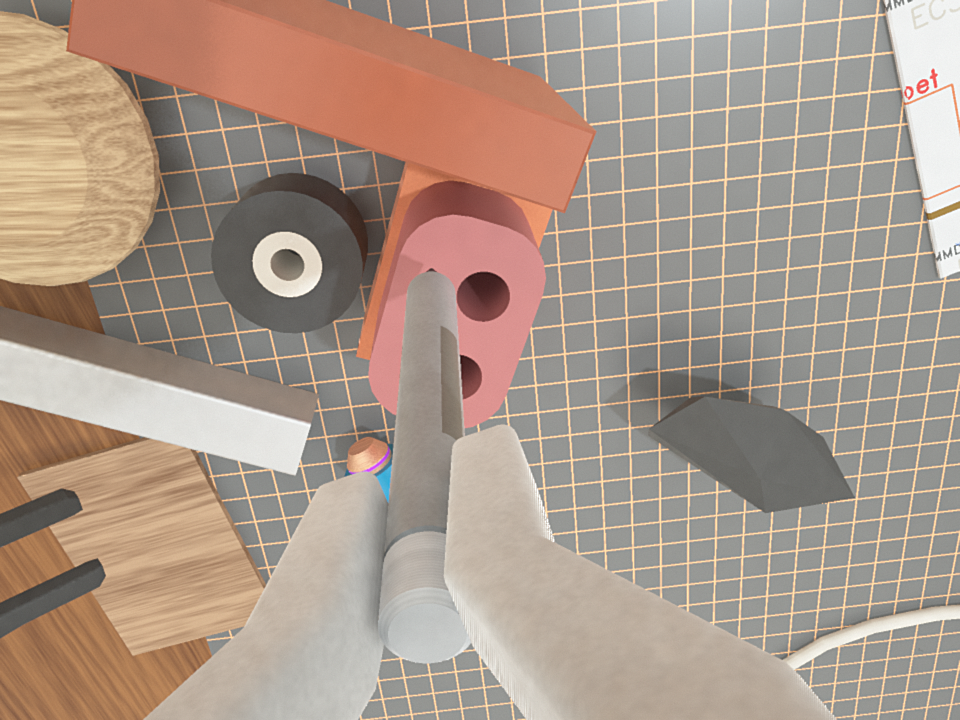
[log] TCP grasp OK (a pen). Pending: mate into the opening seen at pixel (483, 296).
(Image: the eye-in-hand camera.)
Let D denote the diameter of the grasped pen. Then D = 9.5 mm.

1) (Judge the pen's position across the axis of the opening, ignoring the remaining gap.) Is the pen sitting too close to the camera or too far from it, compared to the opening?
Too close

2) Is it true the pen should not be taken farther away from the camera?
No

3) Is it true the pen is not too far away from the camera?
Yes

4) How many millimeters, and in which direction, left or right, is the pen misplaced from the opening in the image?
10.7 mm, left

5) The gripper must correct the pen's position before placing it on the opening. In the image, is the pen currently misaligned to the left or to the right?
To the left

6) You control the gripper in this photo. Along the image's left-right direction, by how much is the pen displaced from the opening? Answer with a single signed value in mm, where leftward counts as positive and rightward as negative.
+10.7 mm
